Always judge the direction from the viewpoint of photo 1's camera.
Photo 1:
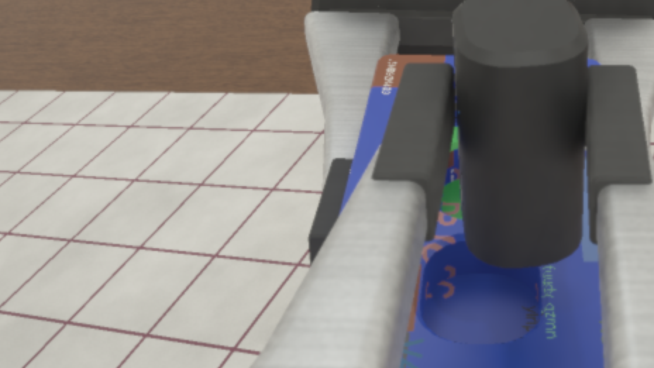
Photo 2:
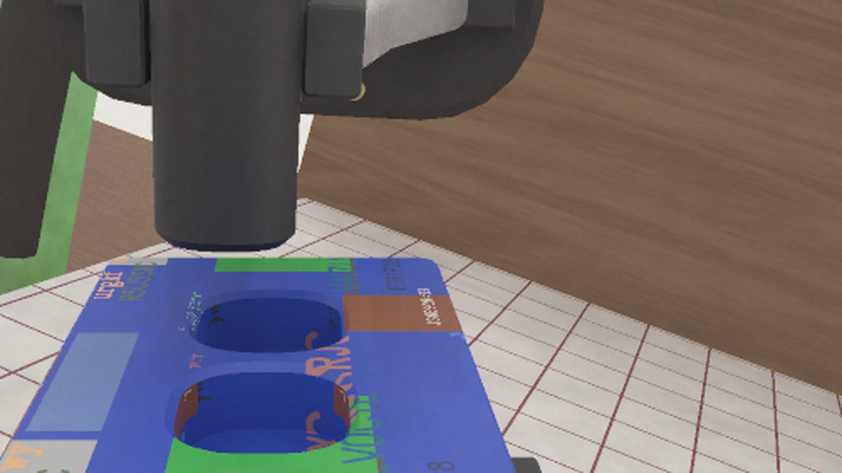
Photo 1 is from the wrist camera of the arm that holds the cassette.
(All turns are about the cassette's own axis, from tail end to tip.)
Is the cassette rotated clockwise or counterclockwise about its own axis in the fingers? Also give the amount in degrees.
counterclockwise, 10 degrees
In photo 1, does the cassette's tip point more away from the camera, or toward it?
away
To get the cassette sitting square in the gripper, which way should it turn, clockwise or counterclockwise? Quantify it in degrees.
clockwise, 10 degrees
